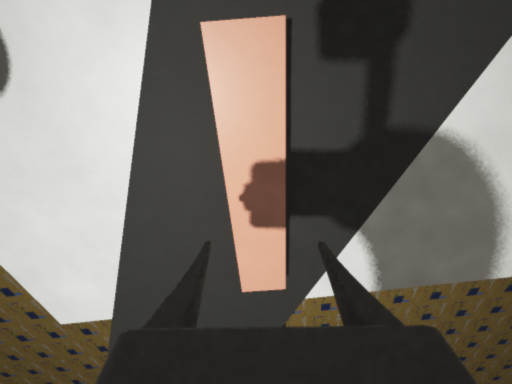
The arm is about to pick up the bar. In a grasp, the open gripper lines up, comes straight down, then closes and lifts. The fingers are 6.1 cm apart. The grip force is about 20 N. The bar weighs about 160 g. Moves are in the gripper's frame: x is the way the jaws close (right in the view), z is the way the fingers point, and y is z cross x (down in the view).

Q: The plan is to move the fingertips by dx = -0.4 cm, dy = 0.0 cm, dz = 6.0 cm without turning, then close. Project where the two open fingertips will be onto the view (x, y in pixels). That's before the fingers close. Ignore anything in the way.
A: [217, 191] and [293, 192]

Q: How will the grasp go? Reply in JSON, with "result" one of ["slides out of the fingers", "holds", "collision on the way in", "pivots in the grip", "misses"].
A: {"result": "holds"}
